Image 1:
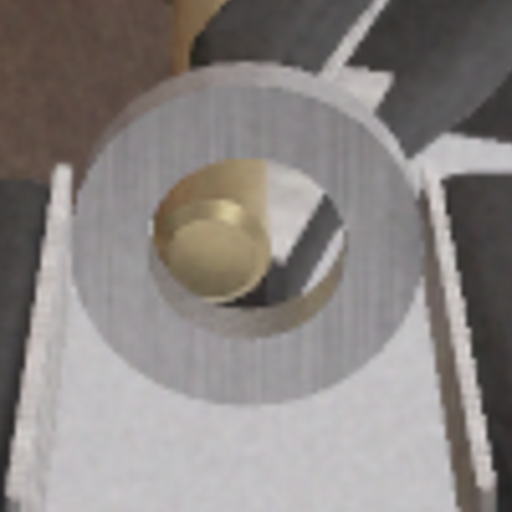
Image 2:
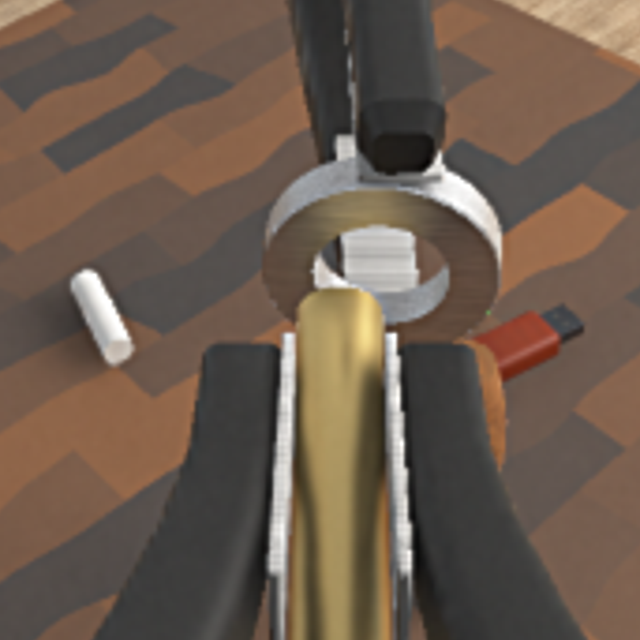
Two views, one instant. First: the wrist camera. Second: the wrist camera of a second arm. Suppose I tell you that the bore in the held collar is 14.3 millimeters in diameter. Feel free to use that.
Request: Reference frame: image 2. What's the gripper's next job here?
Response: Tilt the held collar's rear end 4° left, pivoting on its leading end. Move the held collar 4 mm left and 3 mm to the far side. Then guide it straight on.
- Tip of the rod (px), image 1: (211, 258)
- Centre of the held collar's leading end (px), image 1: (247, 221)
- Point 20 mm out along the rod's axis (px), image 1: (205, 413)
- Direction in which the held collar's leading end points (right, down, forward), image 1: [-0.01, -0.32, 0.95]
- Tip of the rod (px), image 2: (339, 308)
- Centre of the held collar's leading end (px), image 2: (381, 276)
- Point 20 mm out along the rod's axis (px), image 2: (339, 180)
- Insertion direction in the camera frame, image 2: [0.00, 0.69, -0.72]
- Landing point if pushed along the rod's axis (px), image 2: (381, 290)
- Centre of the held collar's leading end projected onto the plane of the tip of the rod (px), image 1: (248, 208)
